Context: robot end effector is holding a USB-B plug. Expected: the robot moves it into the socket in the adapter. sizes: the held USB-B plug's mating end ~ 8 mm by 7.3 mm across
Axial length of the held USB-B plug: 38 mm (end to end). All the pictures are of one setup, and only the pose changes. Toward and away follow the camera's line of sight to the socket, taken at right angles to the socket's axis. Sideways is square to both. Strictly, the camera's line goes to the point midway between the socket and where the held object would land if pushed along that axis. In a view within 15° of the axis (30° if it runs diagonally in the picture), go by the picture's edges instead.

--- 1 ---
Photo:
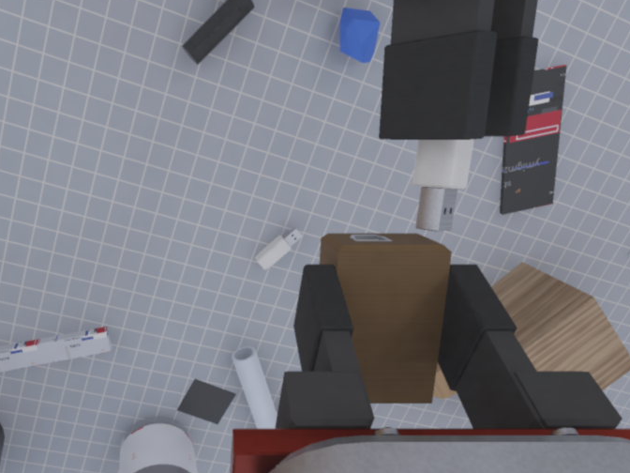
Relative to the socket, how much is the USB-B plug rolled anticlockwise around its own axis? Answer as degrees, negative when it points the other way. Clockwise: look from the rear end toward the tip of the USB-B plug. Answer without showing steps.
40
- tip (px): [432, 229]
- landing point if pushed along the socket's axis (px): [431, 239]

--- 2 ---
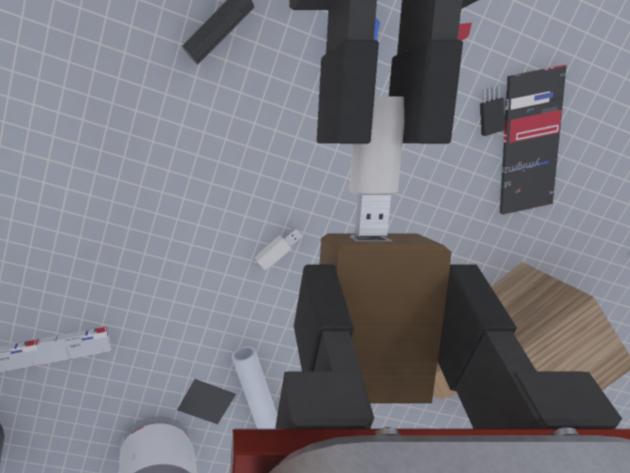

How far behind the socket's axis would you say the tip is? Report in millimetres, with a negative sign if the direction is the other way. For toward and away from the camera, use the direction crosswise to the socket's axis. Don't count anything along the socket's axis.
0

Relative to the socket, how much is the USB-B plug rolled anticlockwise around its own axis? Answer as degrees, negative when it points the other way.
0
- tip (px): [369, 234]
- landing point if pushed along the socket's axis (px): [368, 237]

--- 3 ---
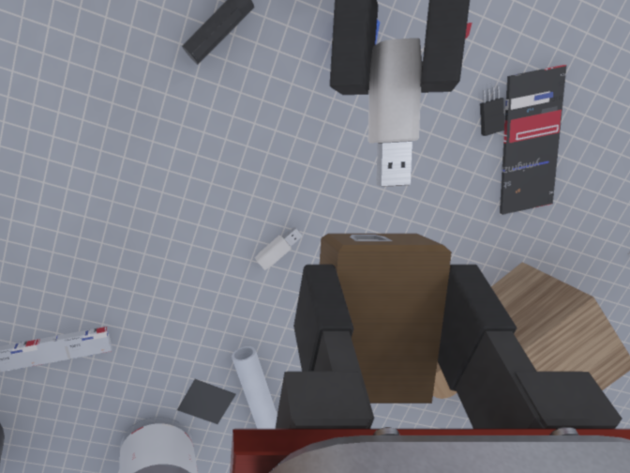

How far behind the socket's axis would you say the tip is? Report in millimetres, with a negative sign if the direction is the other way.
2

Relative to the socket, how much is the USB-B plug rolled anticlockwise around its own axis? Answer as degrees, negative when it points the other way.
0
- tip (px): [391, 185]
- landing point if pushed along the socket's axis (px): [386, 237]

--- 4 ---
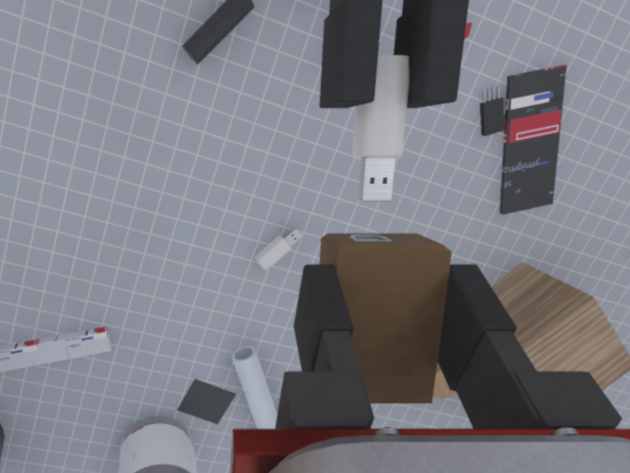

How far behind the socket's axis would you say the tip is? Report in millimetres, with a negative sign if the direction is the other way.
0

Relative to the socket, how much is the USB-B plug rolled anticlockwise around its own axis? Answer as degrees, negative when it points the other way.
0
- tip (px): [372, 199]
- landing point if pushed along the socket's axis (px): [369, 237]

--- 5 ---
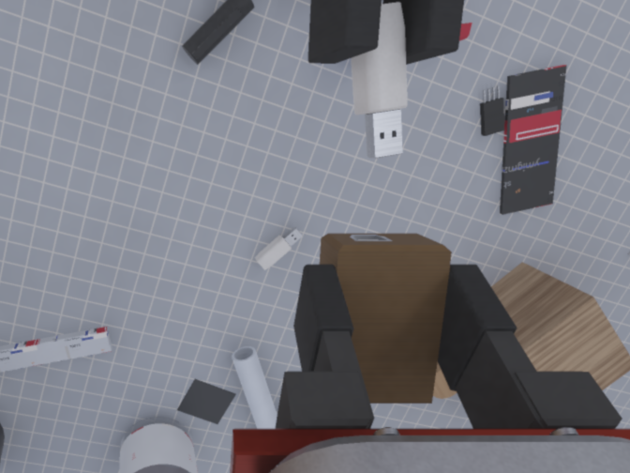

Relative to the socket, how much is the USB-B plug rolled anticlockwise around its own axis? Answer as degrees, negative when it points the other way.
9
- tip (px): [382, 155]
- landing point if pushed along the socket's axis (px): [375, 237]

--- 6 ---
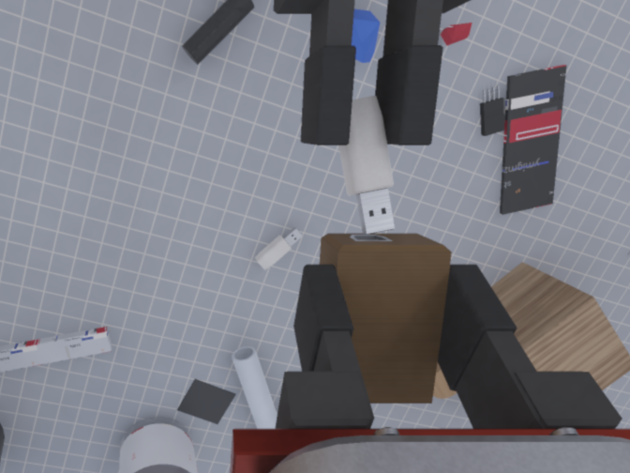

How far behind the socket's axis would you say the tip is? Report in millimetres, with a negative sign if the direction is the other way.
1

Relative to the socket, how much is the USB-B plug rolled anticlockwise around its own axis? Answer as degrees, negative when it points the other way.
-1
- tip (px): [376, 231]
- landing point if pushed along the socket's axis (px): [376, 237]

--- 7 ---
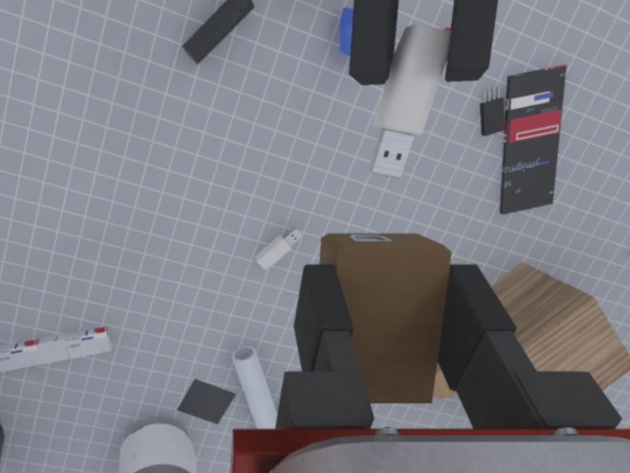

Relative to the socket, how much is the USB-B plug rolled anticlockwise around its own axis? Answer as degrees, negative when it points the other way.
-3
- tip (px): [382, 174]
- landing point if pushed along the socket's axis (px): [376, 237]

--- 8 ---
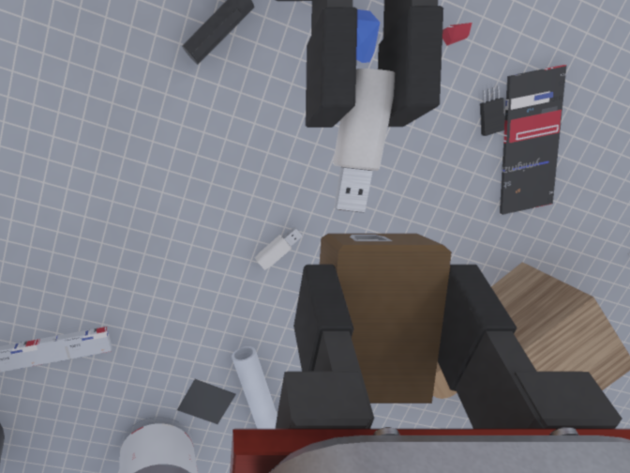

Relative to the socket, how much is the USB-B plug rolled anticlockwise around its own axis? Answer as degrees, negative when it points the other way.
-2
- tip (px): [347, 209]
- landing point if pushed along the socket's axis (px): [345, 237]
